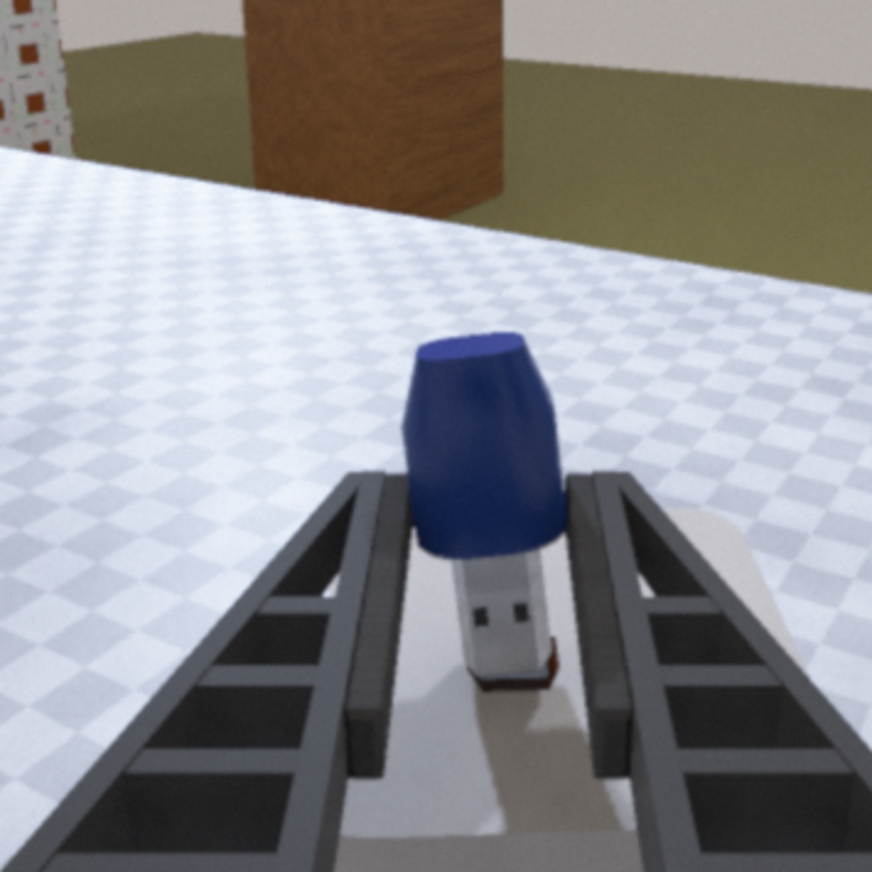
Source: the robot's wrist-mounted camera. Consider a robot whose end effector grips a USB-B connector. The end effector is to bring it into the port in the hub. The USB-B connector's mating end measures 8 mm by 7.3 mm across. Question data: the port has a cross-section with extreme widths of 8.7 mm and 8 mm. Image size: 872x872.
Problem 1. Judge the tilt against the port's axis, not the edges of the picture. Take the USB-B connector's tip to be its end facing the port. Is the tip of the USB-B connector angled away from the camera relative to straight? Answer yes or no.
no
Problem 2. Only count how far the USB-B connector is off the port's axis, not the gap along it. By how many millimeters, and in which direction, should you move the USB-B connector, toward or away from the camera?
2 mm away from the camera
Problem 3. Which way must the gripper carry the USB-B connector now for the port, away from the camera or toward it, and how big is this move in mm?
Away from the camera, 2 mm.
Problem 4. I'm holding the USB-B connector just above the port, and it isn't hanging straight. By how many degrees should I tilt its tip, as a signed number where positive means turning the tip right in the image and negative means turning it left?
-7°
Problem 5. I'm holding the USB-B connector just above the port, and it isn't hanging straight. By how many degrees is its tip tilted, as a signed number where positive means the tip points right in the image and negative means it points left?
7°
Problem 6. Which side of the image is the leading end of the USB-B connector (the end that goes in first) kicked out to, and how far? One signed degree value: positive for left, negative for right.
-7°
